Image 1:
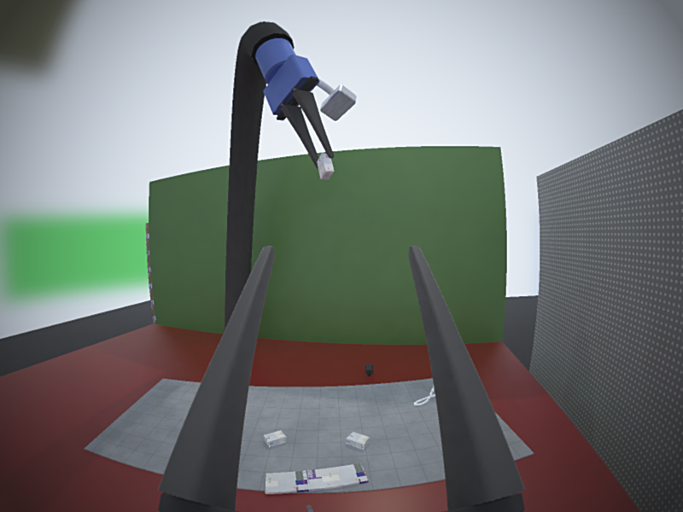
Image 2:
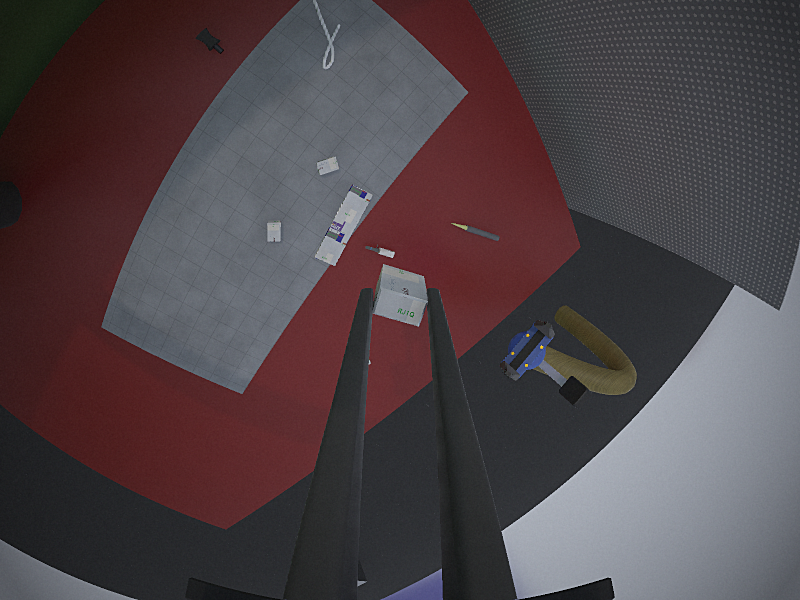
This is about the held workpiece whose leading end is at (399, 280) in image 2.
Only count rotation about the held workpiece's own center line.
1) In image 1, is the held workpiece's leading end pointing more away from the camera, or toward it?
toward

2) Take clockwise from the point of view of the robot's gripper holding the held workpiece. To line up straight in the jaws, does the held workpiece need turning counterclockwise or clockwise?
counterclockwise

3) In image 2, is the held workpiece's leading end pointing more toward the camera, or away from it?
away

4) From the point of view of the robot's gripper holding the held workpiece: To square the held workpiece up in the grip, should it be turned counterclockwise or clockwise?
counterclockwise

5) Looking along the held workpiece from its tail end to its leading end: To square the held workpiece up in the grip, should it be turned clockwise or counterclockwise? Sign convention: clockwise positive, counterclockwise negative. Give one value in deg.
-18

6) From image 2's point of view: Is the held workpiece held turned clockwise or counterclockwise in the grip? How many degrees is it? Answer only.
clockwise, 18°
